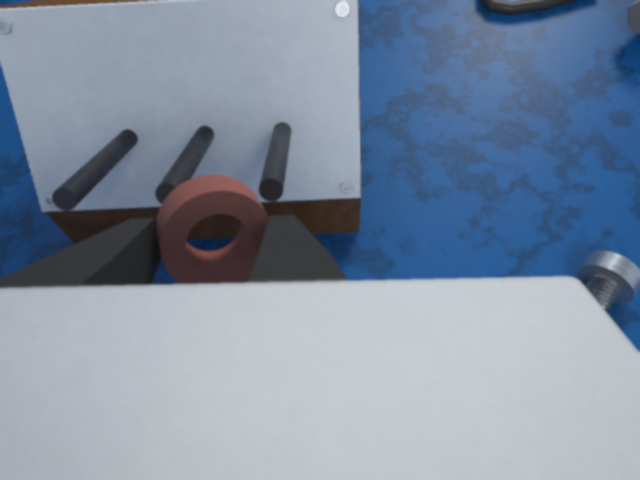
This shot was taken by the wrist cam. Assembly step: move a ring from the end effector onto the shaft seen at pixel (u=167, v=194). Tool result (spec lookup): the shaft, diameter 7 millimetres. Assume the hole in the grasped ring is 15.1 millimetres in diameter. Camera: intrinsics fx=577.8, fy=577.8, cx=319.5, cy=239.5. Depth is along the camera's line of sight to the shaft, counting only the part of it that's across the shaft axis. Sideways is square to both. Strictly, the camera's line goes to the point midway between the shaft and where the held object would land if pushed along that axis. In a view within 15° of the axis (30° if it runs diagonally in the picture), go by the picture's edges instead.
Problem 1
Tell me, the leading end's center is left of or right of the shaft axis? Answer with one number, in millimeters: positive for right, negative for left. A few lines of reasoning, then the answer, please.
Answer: Leading end at (211, 224), shaft at (167, 194)
Gap along the axis ≈ 22.0 mm
Pushed straight on, it lands at (223, 192)
Its miss has a component of 48.9 px right
Scale that way ≈ 3.61 px/mm
Offset = 48.9 / 3.61 = 13.5 mm
Answer: 13.5
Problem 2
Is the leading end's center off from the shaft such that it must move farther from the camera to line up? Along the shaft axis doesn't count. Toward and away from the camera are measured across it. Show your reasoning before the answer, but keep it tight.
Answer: Leading end at (211, 224), shaft at (167, 194)
Gap along the axis ≈ 22.0 mm
Pushed straight on, it lands at (223, 192)
Its miss has a component of 27.4 px closer to the camera
Scale that way ≈ 3.21 px/mm
Offset = 27.4 / 3.21 = 8.5 mm
Answer: yes
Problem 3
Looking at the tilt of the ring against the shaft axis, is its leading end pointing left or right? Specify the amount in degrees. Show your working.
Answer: Leading end at (211, 224)
10 mm back along its center line: (218, 242)
If it were straight, that would be at (204, 242)
The difference has a component of 12.6 px right
At about 4.32 px/mm, that's 12.6 / 4.32 = 2.9 mm
Its tail end leans asin(2.9 / 10) = 17° that way, so its leading end points left
Answer: 17 degrees left
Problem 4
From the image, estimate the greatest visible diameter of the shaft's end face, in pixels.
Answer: 26
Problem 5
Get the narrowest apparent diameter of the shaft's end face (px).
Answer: 22
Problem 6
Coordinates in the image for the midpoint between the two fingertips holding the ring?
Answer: (215, 235)
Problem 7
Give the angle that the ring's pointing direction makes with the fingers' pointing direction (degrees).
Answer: 19
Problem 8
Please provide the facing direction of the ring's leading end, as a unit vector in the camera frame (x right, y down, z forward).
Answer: [-0.33, -0.44, 0.84]
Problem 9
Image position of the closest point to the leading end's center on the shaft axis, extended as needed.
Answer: (147, 227)
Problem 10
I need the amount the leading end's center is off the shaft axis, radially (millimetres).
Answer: 16.0
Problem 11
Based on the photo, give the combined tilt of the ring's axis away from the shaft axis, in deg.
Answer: 19
